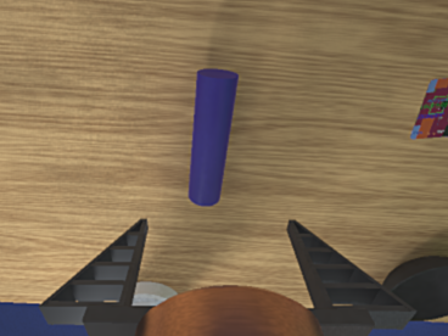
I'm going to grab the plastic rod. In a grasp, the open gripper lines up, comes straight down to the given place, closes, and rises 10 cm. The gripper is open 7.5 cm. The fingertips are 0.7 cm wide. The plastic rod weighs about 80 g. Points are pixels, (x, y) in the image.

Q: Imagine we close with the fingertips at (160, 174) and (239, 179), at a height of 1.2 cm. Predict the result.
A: It's held firmly, and lifts cleanly.
